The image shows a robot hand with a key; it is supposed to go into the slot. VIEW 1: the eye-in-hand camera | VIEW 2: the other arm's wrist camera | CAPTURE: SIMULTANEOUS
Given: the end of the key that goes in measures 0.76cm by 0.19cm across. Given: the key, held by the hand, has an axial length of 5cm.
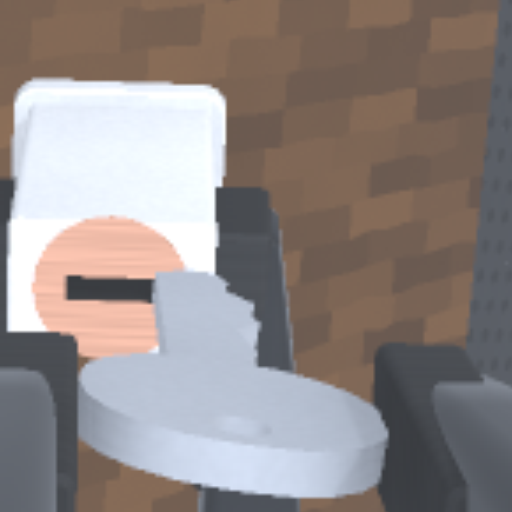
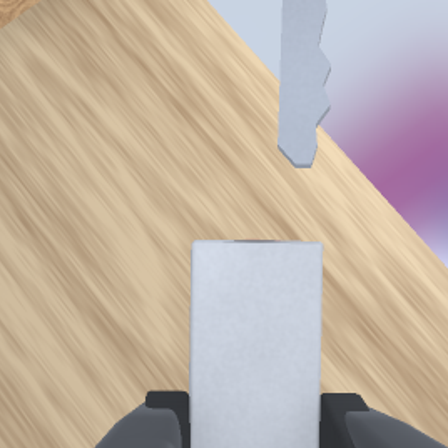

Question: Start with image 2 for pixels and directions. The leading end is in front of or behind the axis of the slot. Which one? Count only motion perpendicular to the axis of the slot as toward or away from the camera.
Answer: Behind
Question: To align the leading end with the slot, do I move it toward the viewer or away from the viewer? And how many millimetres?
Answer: Toward, 6.6 mm
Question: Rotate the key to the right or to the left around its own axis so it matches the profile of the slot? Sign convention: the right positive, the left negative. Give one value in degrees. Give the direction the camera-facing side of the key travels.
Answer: 7
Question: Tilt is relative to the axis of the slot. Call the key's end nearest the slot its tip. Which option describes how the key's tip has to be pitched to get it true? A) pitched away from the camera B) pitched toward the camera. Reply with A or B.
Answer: A
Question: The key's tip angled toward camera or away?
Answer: toward
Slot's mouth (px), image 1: [110, 289]
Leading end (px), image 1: [199, 283]
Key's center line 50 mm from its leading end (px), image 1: [239, 465]
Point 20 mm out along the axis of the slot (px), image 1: [104, 387]
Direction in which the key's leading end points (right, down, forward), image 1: [0.02, -0.24, 0.97]
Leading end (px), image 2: [303, 166]
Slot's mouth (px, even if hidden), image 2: [254, 244]
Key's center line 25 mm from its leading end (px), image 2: [307, 6]
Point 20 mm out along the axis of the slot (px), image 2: [257, 102]
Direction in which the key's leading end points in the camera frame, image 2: [-0.04, 0.99, -0.14]
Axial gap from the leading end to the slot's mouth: 12.2 mm
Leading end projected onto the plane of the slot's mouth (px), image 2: [301, 249]
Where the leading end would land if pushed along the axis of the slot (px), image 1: [197, 228]
